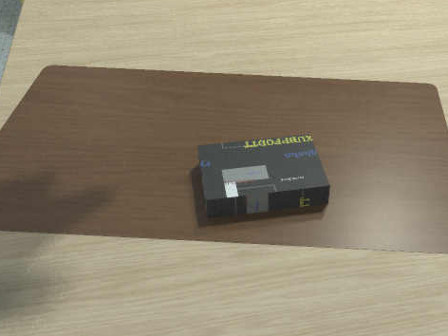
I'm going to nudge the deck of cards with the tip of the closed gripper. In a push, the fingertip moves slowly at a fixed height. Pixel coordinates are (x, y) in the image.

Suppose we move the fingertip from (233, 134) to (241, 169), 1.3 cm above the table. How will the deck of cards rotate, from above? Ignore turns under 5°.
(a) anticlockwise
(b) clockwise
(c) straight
a
